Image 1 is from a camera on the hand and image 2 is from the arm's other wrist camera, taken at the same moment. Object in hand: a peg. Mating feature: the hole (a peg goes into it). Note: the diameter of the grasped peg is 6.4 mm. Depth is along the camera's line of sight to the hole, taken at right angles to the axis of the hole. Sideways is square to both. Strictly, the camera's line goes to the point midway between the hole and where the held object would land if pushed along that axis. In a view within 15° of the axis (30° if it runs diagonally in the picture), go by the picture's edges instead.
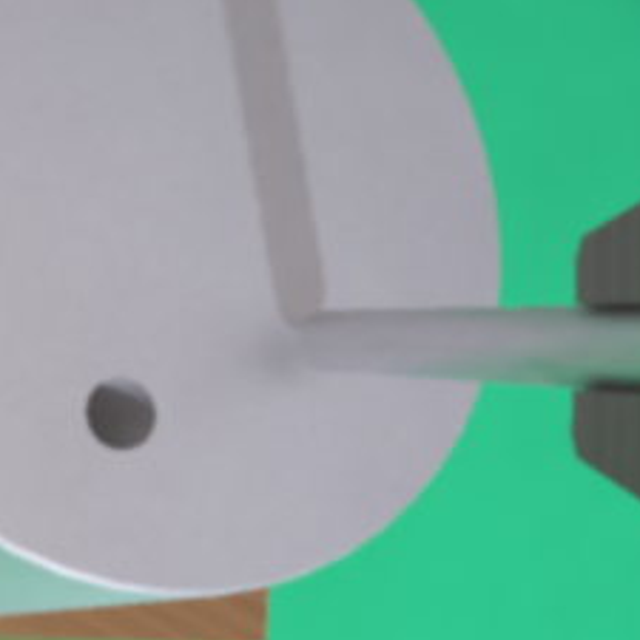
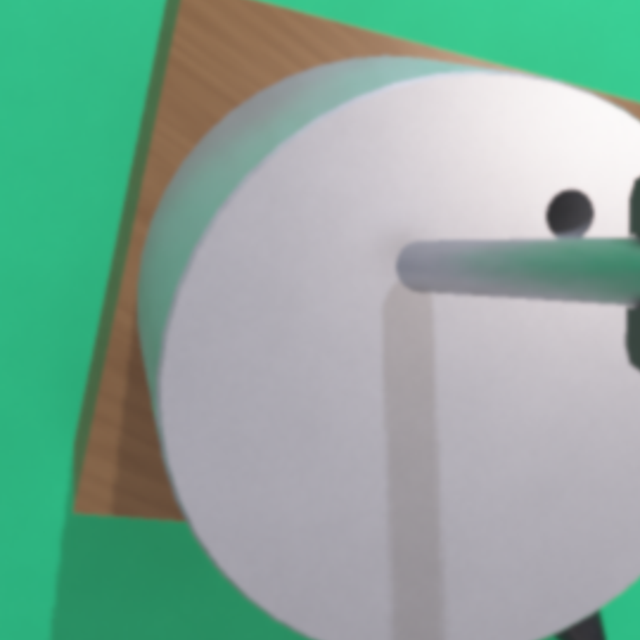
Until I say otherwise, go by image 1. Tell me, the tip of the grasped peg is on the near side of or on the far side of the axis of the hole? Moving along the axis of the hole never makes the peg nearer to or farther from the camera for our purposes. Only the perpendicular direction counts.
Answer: Far side
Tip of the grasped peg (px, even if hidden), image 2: (417, 266)
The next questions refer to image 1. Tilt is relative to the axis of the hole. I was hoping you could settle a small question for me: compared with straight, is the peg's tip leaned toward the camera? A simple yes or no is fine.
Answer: No
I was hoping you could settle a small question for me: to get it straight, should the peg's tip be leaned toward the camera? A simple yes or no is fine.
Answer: Yes
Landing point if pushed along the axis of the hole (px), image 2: (410, 261)
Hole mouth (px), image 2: (570, 214)
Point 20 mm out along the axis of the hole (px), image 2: (632, 240)
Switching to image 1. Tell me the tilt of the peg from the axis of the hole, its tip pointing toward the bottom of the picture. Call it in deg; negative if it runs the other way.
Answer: -8
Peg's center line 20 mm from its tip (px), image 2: (494, 268)
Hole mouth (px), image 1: (121, 413)
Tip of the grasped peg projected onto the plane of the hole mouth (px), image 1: (304, 346)
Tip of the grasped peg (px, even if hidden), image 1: (322, 340)
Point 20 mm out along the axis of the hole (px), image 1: (234, 381)
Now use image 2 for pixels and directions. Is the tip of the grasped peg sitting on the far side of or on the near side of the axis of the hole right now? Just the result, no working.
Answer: Near side
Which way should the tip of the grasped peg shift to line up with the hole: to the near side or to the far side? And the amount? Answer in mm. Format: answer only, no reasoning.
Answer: Far side, 15.9 mm
